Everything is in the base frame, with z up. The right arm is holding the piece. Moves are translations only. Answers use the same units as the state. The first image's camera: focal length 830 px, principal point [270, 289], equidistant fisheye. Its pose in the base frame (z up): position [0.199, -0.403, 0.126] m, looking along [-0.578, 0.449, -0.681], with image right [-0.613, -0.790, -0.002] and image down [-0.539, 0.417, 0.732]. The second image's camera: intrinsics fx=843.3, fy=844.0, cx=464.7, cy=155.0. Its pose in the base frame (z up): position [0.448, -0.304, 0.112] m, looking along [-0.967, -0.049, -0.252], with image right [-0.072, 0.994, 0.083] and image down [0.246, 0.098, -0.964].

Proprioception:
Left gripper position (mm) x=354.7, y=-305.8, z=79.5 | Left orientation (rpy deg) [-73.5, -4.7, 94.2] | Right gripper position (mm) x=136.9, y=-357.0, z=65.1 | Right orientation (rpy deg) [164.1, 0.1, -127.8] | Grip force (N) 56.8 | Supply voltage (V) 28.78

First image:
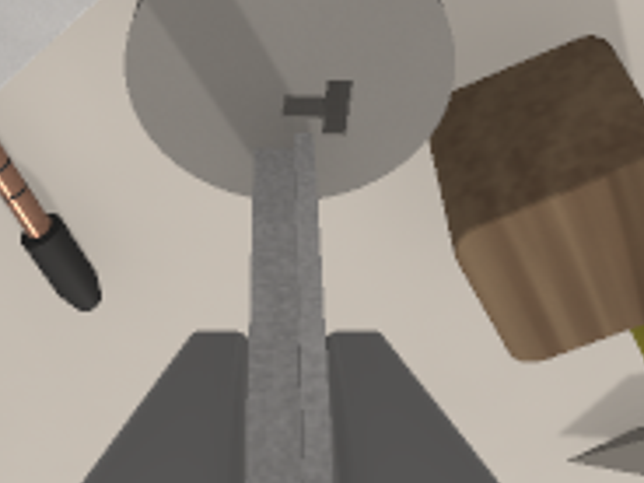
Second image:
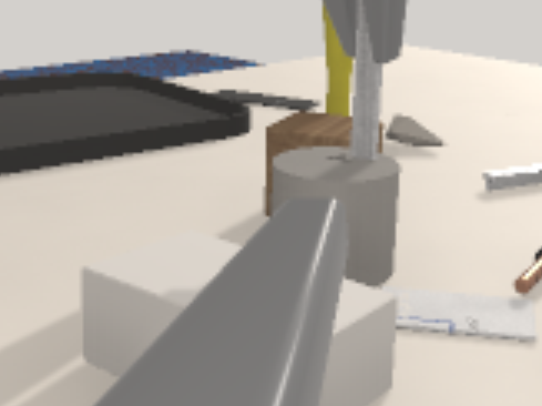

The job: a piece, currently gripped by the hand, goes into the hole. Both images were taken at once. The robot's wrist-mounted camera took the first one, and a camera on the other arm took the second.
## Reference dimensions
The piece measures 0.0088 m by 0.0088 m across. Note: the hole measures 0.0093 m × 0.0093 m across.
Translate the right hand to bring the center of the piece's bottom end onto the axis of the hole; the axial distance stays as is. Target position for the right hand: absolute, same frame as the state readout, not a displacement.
x=140.7, y=-365.9, z=65.1
